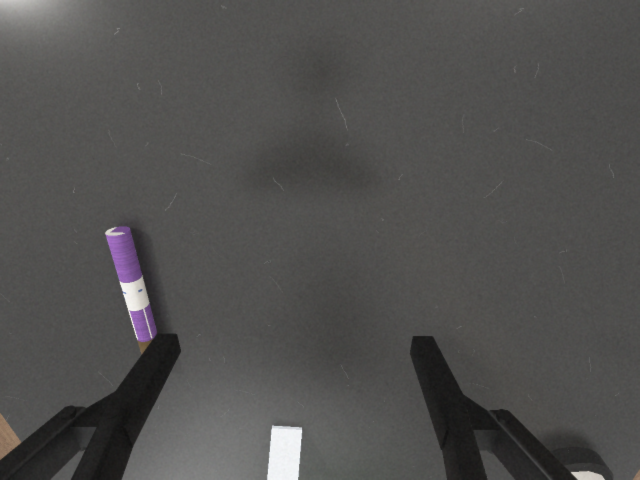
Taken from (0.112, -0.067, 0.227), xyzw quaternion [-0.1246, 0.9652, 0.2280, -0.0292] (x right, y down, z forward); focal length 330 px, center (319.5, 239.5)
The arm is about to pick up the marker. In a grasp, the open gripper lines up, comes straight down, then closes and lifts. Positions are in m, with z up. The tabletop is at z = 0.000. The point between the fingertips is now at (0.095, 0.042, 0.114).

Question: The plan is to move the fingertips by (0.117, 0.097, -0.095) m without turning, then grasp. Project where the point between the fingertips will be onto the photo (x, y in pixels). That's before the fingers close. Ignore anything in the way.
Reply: (134, 317)

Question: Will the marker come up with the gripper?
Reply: No

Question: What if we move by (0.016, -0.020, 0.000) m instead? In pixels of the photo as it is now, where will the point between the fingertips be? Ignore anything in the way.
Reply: (269, 302)

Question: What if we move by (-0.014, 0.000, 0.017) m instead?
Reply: (326, 381)
